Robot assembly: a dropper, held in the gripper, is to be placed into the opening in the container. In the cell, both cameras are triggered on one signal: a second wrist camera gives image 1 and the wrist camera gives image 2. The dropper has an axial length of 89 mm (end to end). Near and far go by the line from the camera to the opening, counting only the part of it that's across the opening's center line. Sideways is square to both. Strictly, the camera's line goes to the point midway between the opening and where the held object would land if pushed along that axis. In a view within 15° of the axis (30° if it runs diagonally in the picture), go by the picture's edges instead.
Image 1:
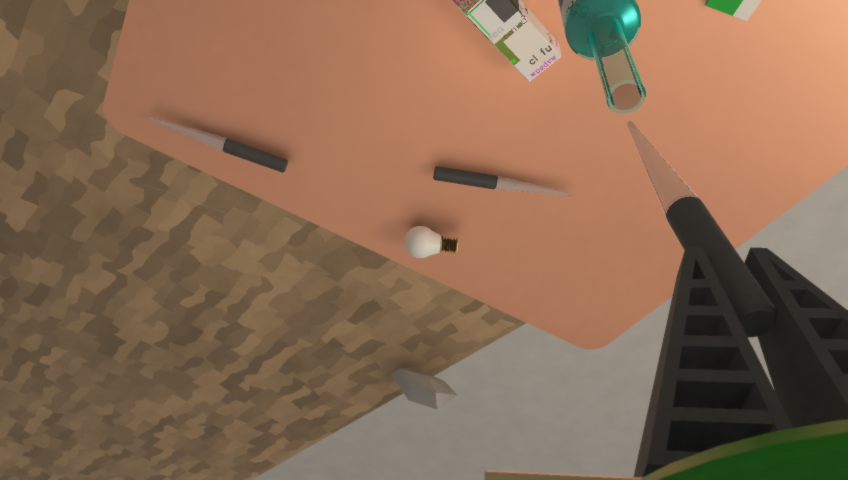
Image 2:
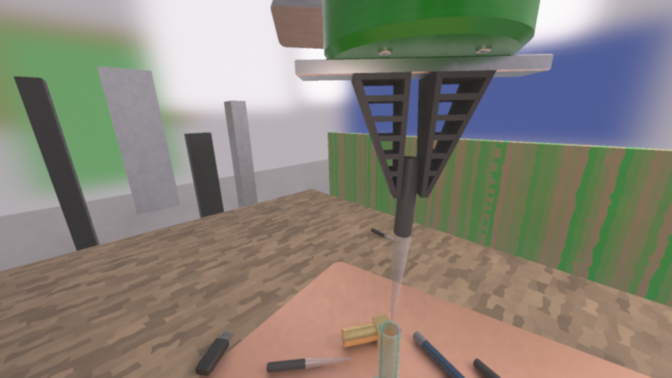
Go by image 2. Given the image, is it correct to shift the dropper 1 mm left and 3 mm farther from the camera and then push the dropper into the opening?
No. Swing the dropper's rear end 3° left and 7° closer to the camera, pivoting on its tip. Then make that move, and push it straight in.
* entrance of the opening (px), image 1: [626, 97]
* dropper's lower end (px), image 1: [629, 123]
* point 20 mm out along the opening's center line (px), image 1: [637, 130]
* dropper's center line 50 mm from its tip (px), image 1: [685, 212]
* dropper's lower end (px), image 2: [392, 319]
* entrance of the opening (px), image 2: [390, 329]
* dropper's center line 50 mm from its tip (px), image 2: [402, 233]
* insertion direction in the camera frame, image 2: [0.02, 0.96, 0.28]
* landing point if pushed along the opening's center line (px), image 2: [391, 334]
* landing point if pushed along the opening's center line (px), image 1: [624, 106]
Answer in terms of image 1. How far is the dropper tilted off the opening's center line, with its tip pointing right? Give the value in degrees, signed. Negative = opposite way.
-7
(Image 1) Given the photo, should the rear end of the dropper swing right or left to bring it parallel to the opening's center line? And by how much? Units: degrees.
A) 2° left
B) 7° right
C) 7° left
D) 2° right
C
